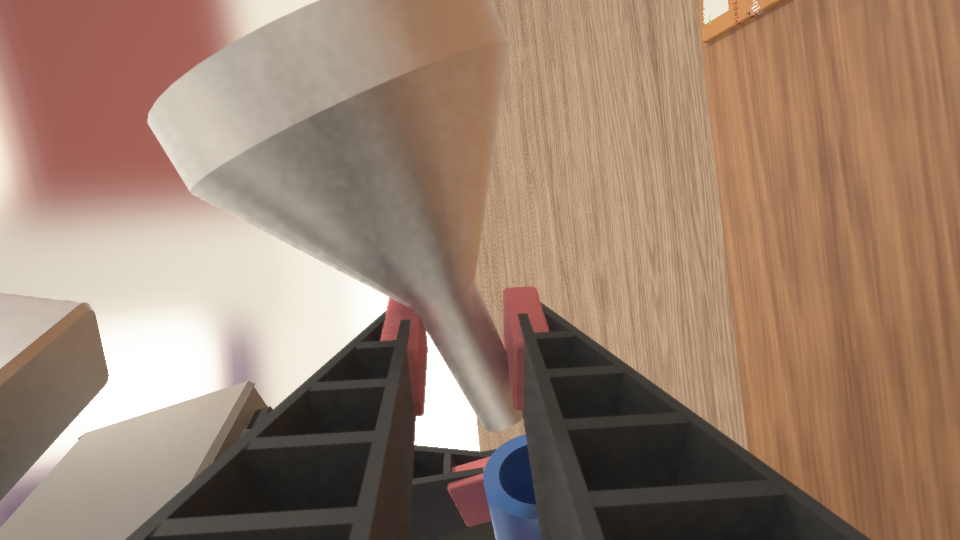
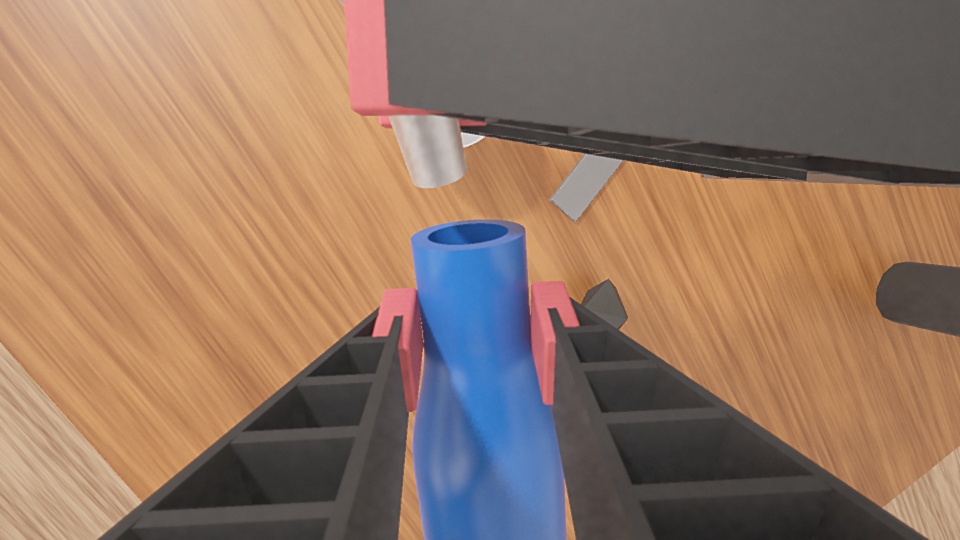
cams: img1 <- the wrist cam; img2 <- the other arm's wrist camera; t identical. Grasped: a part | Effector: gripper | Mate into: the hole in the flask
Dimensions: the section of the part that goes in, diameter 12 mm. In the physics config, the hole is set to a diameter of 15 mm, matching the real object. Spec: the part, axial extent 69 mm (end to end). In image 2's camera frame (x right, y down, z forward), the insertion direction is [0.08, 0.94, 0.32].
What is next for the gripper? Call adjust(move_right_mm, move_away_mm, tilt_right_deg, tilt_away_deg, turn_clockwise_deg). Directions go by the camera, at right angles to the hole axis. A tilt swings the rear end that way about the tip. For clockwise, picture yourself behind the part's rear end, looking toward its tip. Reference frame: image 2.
adjust(3.9, 4.1, 8, 15, 0)
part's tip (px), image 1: [505, 414]
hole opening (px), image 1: [537, 471]
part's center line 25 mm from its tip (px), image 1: [448, 301]
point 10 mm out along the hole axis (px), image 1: [531, 431]
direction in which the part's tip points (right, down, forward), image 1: [0.42, 0.87, 0.25]
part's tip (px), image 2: [439, 174]
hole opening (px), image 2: [468, 233]
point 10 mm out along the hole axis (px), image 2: [463, 179]
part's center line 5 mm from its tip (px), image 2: [432, 147]
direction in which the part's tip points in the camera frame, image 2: [0.21, 0.81, 0.55]
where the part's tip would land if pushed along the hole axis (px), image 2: [446, 241]
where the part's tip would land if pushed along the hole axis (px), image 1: [513, 460]
